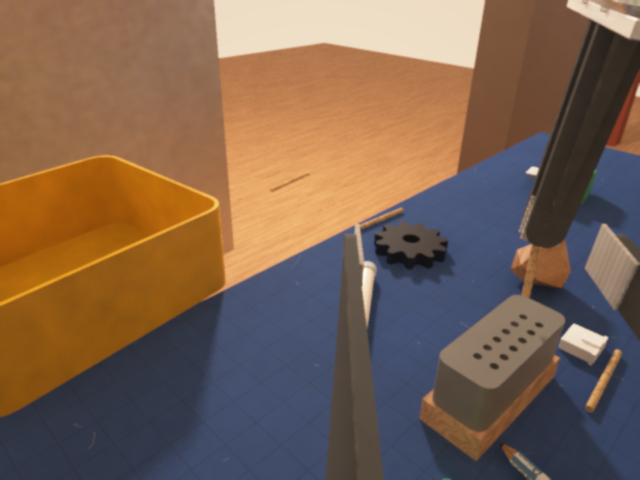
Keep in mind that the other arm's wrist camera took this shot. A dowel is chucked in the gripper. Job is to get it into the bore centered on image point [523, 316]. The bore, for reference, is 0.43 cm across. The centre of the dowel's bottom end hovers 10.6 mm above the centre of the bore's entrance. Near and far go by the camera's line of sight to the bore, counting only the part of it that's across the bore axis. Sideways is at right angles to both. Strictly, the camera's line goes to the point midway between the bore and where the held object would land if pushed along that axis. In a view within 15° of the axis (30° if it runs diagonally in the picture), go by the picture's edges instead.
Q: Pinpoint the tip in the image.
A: [525, 295]

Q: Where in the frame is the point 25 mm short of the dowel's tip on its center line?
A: [534, 252]

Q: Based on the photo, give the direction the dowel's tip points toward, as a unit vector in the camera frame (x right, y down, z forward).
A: [-0.01, 0.92, 0.40]

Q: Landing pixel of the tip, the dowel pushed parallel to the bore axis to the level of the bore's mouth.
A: [521, 311]

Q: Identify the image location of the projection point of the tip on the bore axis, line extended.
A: [527, 300]

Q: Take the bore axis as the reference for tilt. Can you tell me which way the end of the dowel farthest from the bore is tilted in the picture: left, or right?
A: Left

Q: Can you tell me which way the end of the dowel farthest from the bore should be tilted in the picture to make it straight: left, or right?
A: Right

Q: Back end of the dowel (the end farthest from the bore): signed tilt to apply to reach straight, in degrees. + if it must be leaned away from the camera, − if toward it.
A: -5°

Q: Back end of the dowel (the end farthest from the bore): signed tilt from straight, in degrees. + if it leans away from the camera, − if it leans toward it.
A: 5°

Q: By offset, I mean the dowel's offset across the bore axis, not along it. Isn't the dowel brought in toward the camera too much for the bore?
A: No
